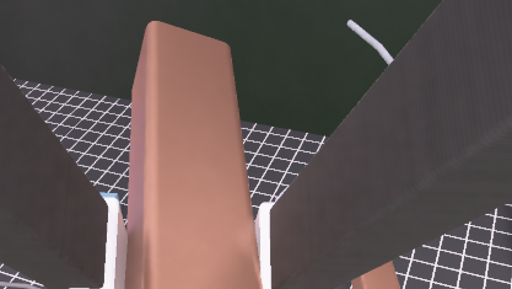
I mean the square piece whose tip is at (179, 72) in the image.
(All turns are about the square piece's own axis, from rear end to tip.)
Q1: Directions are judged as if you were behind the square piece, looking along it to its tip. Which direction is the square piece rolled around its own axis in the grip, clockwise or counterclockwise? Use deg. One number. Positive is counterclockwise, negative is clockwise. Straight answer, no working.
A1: -16
